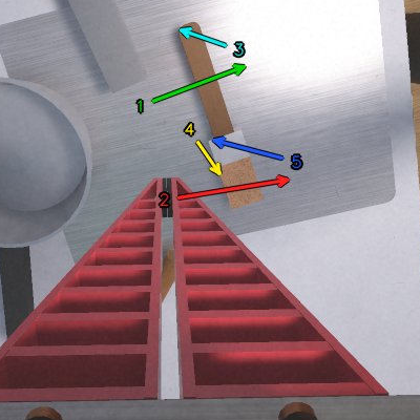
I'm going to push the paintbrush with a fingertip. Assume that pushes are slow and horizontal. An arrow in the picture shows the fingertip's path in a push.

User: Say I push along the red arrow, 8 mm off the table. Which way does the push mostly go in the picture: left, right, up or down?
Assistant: right

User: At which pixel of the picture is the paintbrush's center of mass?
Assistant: [221, 128]

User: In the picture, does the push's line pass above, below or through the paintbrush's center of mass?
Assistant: Below it

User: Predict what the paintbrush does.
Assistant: It slides, and turns counterclockwise by about 35° (seen from above).
